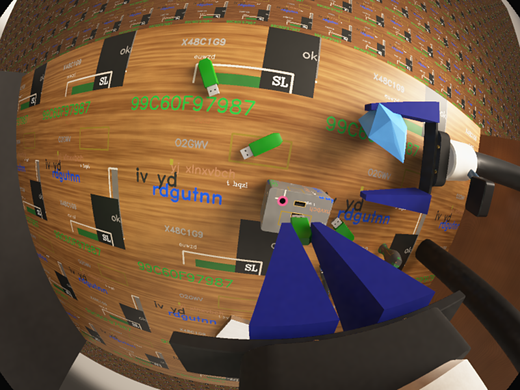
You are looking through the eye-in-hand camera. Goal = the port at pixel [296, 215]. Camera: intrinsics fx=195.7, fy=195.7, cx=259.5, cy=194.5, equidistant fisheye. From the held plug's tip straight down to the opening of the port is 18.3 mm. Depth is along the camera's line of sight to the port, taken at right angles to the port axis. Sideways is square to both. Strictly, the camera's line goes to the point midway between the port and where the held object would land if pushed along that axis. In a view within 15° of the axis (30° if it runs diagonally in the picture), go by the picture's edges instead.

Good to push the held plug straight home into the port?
Not yet. Swing the held plug's tail end 6.3° right and 4.3° away from the camera, pivoting on its tip. Roll it 11.1° clockwise, as seen from its tail end. Move the held plug 7 mm away from the camera. Then push it straight in.
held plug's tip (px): (297, 217)
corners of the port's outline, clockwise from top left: (291, 212), (302, 214), (301, 218), (290, 216)
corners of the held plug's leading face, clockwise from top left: (291, 214), (303, 215), (303, 219), (291, 218)
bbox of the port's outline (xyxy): [290, 212, 302, 218]
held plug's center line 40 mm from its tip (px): (301, 235)
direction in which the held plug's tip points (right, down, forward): [0.11, -0.28, 0.95]
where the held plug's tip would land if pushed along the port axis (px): (294, 210)
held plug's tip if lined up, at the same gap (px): (300, 222)
